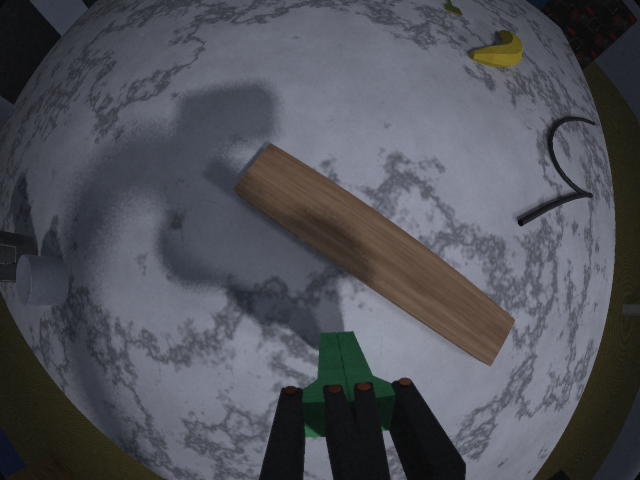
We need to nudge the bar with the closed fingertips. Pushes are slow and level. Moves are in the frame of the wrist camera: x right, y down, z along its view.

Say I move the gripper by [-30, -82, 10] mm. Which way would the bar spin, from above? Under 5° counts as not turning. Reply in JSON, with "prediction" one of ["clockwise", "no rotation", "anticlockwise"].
{"prediction": "clockwise"}
